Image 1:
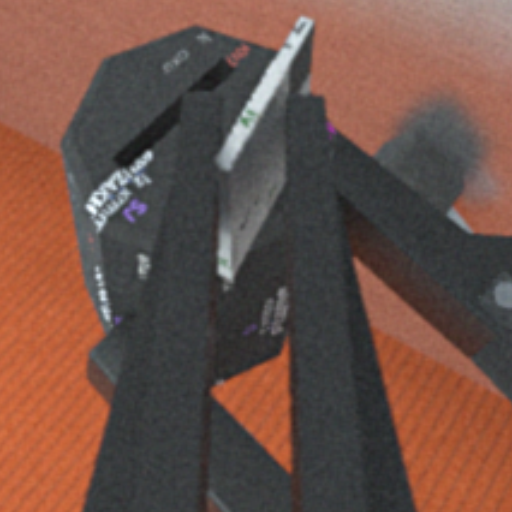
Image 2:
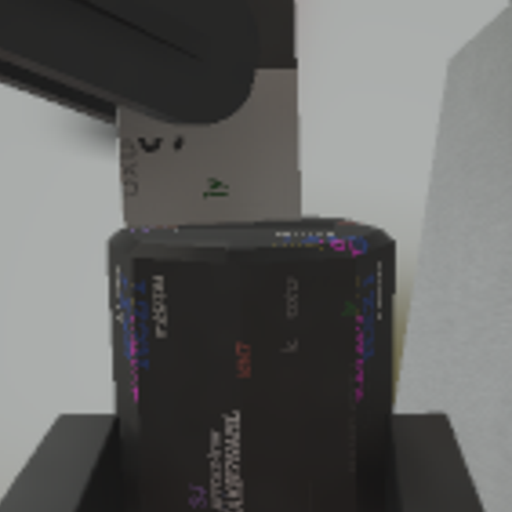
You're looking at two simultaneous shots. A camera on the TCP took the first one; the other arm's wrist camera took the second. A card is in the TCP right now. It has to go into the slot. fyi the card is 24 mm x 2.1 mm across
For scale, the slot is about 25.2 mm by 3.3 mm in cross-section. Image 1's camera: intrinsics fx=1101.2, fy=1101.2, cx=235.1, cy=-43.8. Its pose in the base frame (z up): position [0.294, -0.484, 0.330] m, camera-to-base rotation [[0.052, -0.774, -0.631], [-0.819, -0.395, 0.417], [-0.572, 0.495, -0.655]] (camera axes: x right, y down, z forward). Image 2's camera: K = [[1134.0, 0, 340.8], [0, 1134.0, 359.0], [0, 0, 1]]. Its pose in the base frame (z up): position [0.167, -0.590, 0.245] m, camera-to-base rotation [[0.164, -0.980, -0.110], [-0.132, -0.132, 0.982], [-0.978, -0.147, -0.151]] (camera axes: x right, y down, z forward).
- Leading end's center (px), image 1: (263,206)
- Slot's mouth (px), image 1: (175,112)
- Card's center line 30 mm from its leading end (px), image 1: (266,97)
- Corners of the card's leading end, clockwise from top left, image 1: (292,139), (305,144), (231,280), (218,273)
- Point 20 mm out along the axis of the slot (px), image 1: (174,40)
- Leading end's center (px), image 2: (213,223)
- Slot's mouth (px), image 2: (253,225)
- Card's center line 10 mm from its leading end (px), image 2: (210,148)
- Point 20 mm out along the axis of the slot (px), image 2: (250,92)
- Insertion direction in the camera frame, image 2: [0.00, 0.97, 0.24]
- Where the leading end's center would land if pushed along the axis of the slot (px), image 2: (214,245)
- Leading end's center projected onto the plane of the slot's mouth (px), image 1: (262,215)
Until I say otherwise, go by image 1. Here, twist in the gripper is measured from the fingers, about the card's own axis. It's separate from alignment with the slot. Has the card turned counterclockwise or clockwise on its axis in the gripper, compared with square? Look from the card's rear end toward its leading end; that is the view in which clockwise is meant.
Clockwise
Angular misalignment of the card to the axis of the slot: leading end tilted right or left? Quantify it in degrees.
Right, 3°
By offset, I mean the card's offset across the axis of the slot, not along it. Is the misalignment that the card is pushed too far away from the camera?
No
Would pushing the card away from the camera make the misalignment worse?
No
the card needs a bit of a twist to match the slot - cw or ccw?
cw
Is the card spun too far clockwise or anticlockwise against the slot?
anticlockwise
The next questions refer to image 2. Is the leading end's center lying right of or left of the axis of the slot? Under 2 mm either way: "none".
Left
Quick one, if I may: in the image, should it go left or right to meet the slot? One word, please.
right
